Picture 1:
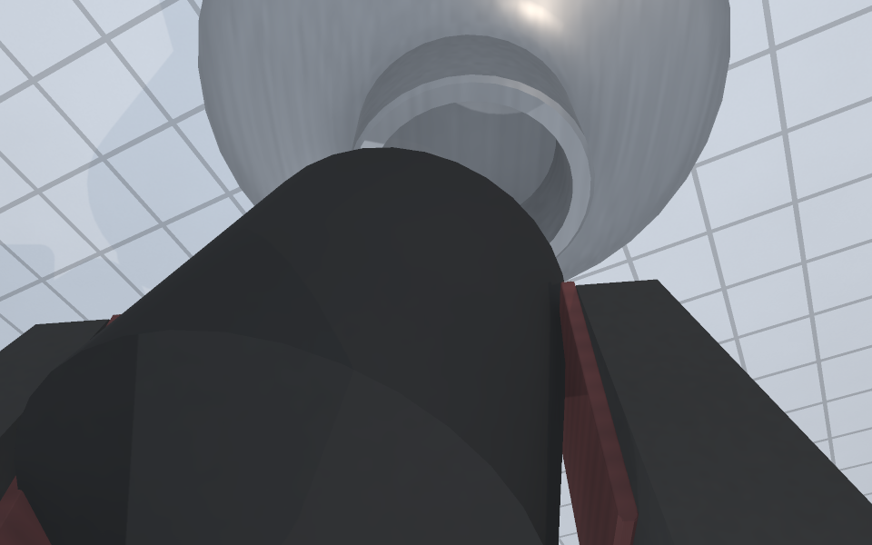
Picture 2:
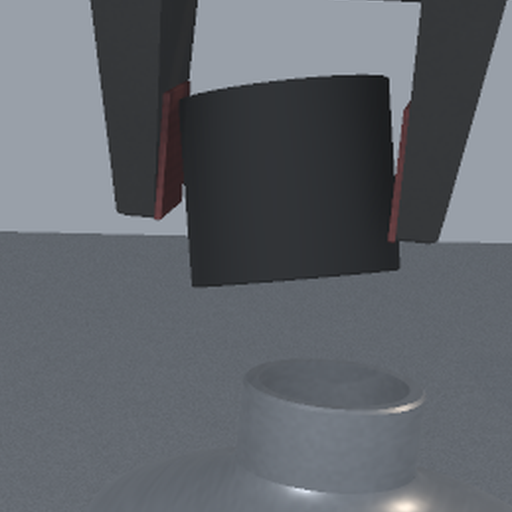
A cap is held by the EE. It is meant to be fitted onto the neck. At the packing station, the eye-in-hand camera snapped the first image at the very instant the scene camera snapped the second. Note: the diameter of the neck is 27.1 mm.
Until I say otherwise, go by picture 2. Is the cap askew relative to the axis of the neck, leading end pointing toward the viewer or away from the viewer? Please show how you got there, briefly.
If it were straight, the cap would be seen about 77° from end-on
It's seen about 89° from end-on
Its tail end leans 89 - 77 = 12° away from the viewer, so its leading end points toward the viewer
Answer: toward

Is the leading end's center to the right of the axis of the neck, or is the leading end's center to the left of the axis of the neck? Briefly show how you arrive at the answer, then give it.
Leading end at [294, 278], neck at [333, 383]
Gap along the axis ≈ 15.6 mm
Pushed straight on, it lands at [284, 379]
Its miss has a component of 49.4 px to the left
Scale that way ≈ 6.82 px/mm
Offset = 49.4 / 6.82 = 7.2 mm
Answer: left

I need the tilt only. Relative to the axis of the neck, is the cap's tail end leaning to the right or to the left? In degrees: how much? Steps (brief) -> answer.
Leading end at [294, 278]
20 mm back along its center line: [285, 141]
If it were straight, that would be at [308, 142]
The difference has a component of 23.6 px to the left
At about 7.05 px/mm, that's 23.6 / 7.05 = 3.3 mm
Its tail end leans asin(3.3 / 20) = 9° that way, so its leading end points to the right
Answer: 9° left
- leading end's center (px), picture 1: [400, 307]
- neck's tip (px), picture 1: [470, 198]
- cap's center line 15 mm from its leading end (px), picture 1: [346, 415]
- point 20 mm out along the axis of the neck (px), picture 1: [480, 323]
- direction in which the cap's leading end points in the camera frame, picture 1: [0.20, -0.46, 0.86]
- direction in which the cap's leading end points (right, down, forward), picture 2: [0.09, 0.99, 0.10]
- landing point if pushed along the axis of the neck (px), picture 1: [406, 214]
